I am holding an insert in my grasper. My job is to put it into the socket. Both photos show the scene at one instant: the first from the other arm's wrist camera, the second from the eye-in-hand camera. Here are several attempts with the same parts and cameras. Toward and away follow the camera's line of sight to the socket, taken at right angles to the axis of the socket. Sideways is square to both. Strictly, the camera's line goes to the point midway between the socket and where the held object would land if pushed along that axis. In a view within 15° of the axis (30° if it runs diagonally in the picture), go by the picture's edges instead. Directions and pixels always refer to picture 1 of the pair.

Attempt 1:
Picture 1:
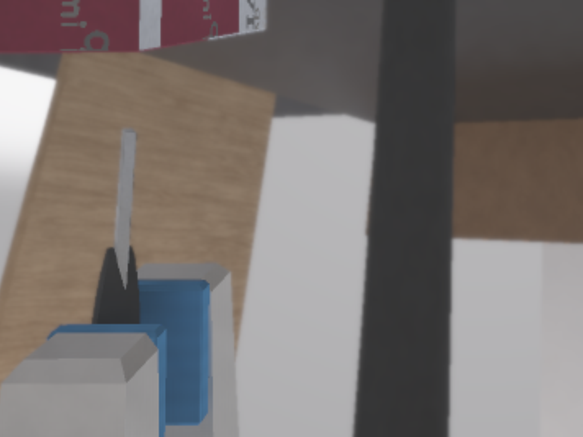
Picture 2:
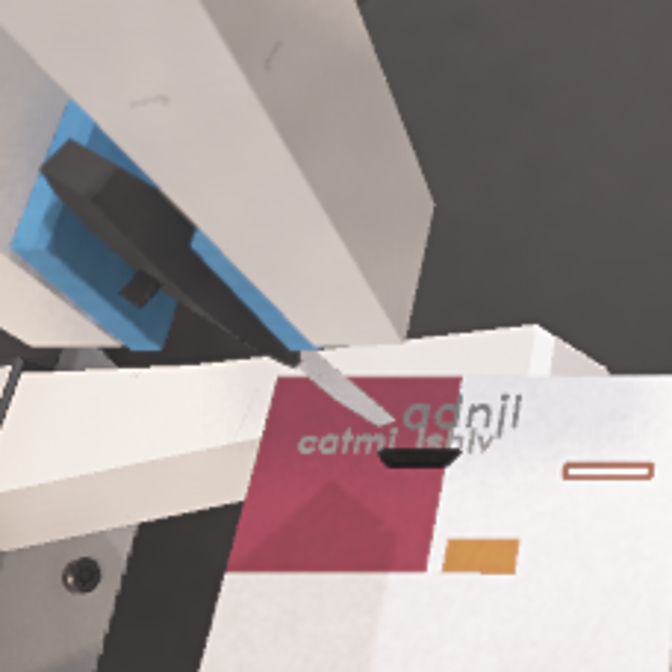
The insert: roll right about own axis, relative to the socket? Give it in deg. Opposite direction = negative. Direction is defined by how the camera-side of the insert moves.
+30
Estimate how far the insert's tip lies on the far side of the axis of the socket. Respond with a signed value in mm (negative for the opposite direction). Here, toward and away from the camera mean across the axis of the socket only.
-2
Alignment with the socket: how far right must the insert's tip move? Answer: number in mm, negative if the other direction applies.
0
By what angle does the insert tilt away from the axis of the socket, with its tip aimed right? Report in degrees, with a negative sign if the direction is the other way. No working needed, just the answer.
+2
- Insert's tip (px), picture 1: (129, 130)
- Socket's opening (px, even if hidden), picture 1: (131, 41)

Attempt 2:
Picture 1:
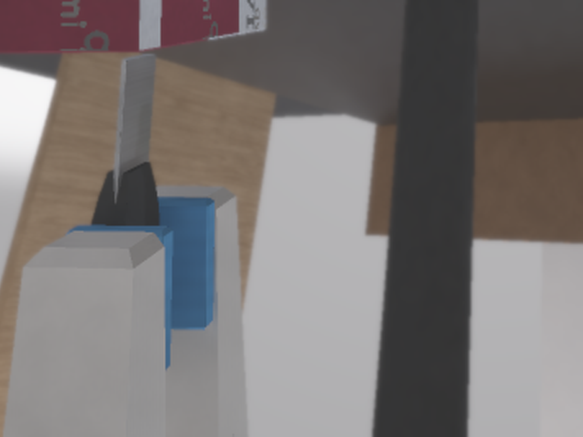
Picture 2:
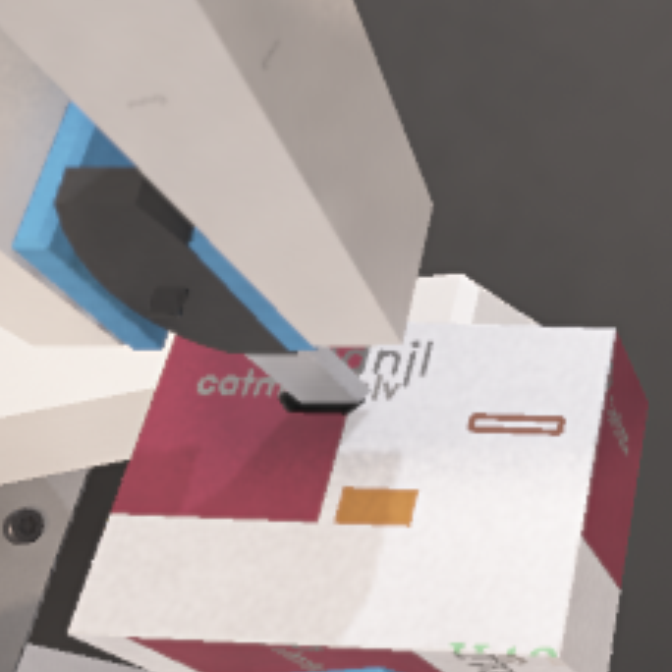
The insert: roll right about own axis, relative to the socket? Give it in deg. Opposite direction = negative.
-2
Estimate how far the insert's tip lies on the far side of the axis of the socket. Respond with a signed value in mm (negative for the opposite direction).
+2
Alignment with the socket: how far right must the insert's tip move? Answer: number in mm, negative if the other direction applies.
-1
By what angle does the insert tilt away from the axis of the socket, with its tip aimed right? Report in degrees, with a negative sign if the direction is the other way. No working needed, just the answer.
+3
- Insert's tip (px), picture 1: (137, 56)
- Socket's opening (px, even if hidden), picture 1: (131, 41)

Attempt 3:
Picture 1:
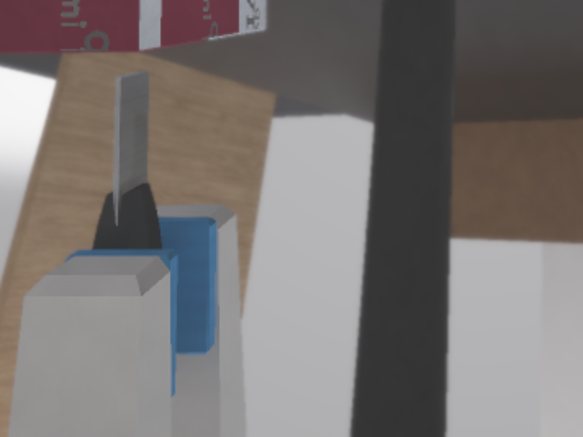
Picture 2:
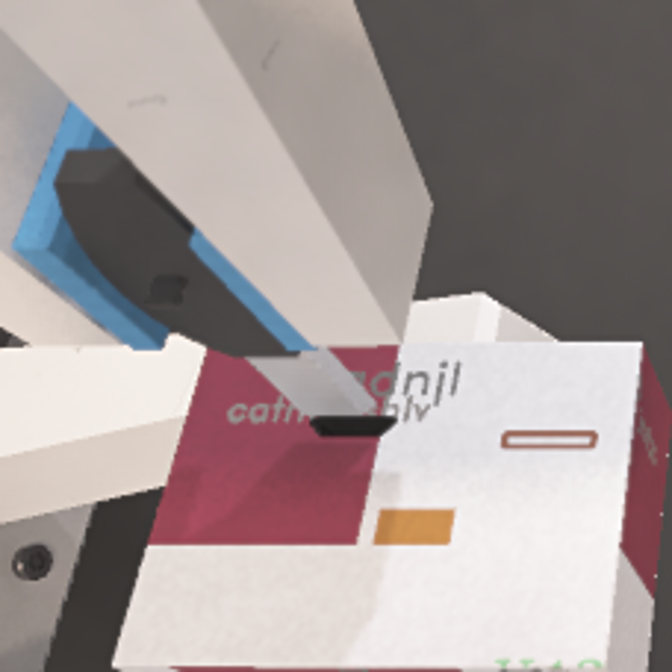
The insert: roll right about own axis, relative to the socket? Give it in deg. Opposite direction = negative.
0
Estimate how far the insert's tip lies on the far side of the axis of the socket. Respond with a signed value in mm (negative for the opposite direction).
0
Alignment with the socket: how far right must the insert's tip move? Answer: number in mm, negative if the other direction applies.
0
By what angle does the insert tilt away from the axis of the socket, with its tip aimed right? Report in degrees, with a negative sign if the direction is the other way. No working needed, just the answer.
0
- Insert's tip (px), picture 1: (131, 74)
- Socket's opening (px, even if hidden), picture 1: (131, 41)
